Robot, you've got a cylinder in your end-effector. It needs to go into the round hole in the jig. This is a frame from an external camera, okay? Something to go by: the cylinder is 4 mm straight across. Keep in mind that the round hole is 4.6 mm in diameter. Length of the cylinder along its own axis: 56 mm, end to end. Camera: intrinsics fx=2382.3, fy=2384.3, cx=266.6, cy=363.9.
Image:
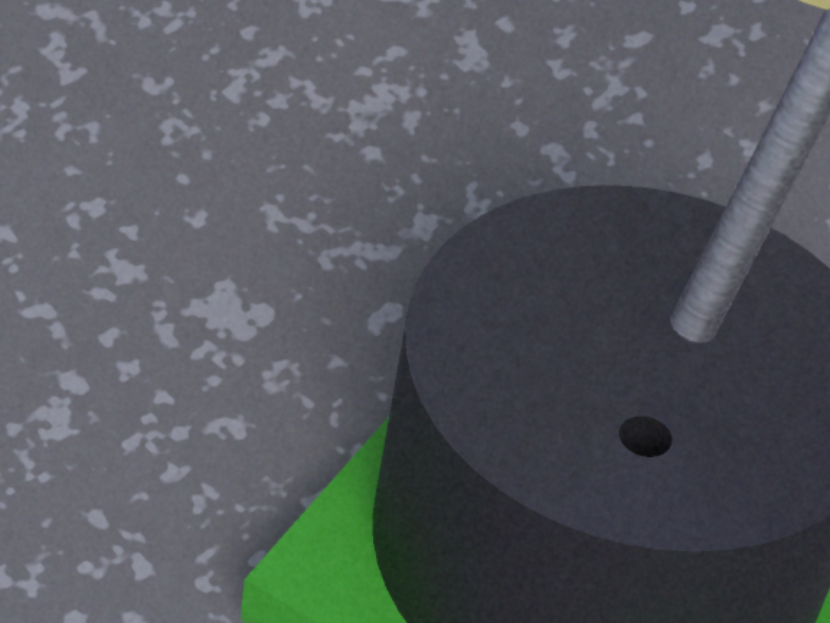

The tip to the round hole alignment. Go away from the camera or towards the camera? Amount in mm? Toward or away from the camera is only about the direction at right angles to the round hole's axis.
towards, 6 mm
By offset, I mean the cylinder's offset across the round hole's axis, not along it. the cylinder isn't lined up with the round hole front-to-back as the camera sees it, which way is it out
back, away from the camera
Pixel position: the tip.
(690, 331)
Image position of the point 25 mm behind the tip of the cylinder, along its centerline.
(813, 90)
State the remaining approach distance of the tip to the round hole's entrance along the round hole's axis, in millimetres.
8 mm
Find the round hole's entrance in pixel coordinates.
(645, 436)
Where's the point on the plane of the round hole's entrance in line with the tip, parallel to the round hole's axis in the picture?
(672, 390)
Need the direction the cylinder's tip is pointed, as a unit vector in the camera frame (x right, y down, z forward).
[-0.28, 0.75, 0.60]
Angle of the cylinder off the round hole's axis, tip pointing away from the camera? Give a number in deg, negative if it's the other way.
-12.0
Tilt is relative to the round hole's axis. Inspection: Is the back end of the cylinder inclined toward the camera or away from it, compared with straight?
The back end is inclined 12.0° away from the camera.
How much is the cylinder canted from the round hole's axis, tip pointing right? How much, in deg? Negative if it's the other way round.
-8.6
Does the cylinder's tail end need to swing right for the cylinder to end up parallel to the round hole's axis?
no
